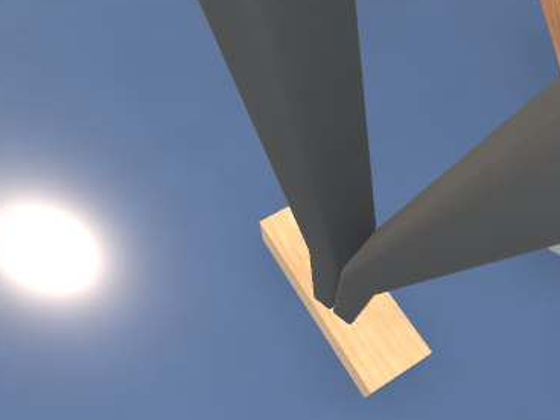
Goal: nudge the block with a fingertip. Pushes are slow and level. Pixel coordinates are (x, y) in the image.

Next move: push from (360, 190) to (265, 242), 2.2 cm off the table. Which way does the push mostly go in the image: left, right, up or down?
left

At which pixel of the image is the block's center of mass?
(338, 290)

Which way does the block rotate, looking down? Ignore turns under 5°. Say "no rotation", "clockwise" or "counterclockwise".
counterclockwise
